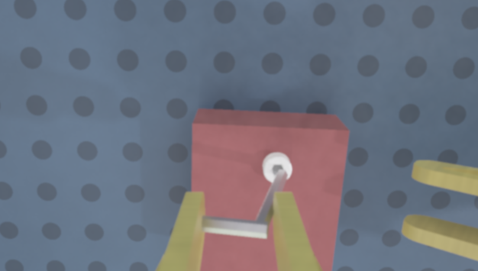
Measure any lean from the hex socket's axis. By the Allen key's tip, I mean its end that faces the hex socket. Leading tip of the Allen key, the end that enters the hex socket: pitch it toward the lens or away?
Toward the lens
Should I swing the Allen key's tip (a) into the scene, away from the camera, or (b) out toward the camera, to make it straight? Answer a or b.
b
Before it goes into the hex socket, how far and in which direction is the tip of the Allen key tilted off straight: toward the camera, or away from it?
4.5° away from the camera
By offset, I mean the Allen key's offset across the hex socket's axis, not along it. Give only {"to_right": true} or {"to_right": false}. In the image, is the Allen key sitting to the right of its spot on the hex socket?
{"to_right": true}
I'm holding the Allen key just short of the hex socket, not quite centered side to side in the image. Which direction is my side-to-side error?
Rightward.
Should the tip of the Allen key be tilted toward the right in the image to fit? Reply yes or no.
no
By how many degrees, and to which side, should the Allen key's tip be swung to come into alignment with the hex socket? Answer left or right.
12.1 degrees, left
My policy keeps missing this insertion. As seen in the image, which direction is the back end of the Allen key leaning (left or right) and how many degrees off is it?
Left, 12.1 degrees
